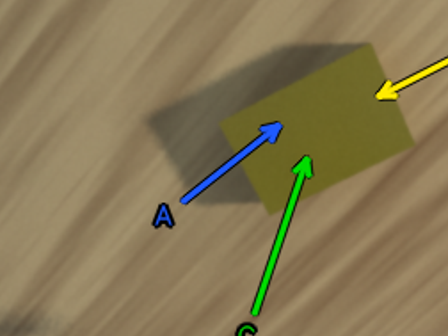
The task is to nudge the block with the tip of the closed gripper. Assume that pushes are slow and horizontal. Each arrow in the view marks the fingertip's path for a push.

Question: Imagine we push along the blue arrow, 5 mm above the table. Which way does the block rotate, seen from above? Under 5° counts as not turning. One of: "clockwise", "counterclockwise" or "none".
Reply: clockwise
